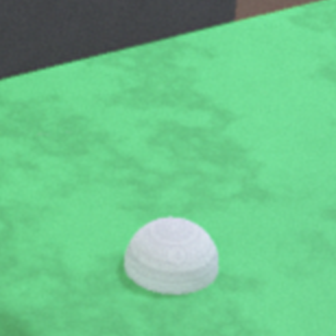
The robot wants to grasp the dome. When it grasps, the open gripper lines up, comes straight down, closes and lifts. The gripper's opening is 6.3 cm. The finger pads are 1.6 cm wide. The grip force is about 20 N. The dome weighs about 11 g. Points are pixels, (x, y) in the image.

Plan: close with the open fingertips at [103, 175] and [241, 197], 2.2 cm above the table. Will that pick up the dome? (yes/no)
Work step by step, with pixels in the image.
Way in: clear.
Between the pads: nothing. They close 1.7 cm short of it.
Answer: no
